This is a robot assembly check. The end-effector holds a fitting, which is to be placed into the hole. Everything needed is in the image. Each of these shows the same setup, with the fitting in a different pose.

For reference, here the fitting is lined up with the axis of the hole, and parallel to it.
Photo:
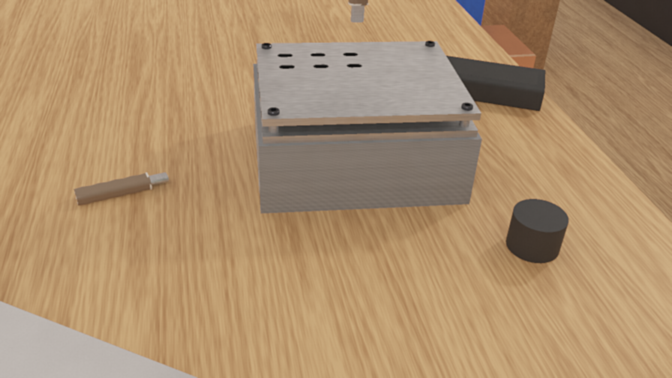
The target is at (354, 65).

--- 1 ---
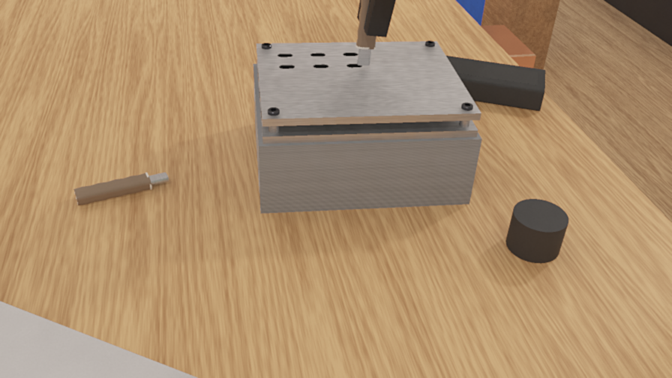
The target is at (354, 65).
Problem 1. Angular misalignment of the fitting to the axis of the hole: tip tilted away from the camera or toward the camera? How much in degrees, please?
6.7° toward

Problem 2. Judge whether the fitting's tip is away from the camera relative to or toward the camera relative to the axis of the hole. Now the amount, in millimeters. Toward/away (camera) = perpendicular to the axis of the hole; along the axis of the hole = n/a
3.0 mm toward

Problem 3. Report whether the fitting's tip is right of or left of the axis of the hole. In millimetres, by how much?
4.7 mm right

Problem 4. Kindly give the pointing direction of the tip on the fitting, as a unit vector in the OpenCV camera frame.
[-0.10, 0.87, 0.48]

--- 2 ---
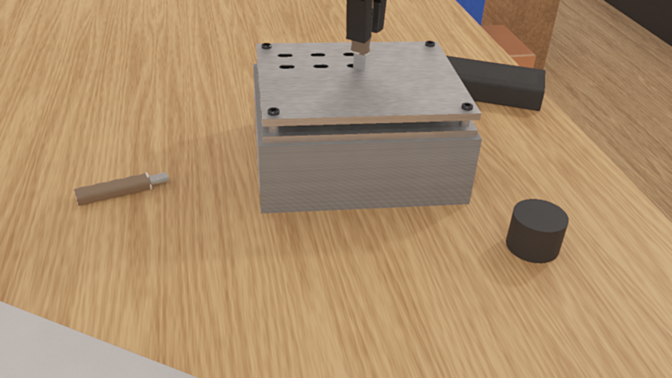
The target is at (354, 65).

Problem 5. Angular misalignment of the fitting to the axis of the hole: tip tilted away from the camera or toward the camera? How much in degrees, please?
0.0°

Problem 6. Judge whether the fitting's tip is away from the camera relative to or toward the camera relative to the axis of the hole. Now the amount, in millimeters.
3.3 mm toward

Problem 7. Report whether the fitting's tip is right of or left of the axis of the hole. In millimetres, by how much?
2.6 mm right

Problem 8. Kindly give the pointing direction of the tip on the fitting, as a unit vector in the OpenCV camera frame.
[-0.04, 0.81, 0.58]

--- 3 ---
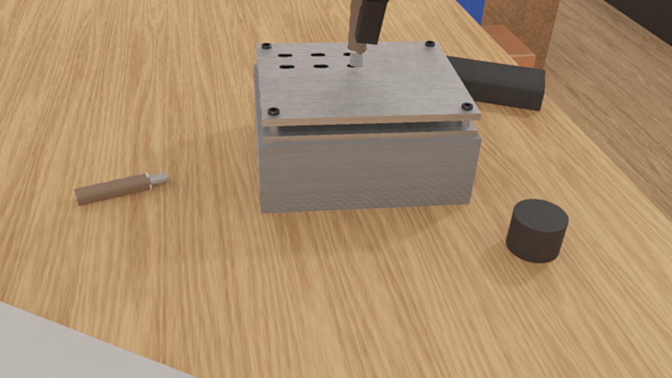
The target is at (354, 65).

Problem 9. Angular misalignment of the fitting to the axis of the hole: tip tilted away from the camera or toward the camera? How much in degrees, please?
9.4° away

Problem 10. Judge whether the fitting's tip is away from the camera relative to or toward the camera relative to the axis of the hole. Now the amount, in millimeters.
4.2 mm toward

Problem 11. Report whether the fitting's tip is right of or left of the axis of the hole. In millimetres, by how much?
0.7 mm right

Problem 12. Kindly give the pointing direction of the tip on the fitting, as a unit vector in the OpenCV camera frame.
[-0.05, 0.71, 0.70]

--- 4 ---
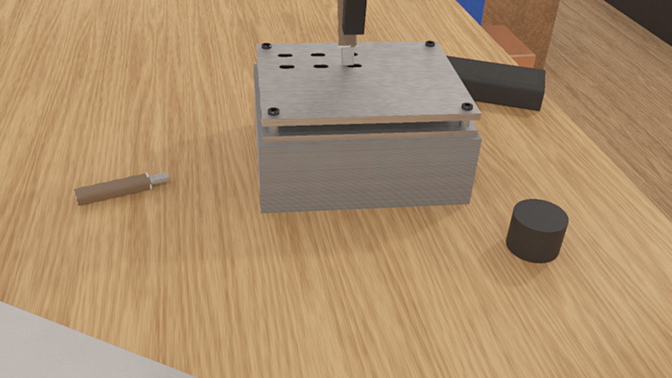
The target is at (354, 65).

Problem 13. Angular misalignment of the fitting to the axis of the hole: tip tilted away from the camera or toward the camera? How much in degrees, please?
17.9° toward

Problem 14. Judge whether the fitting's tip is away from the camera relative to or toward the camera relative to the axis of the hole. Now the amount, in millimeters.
0.7 mm toward

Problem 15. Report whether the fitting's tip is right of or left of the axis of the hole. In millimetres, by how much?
3.5 mm left

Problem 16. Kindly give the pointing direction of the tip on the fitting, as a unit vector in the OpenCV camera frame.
[0.02, 0.95, 0.30]
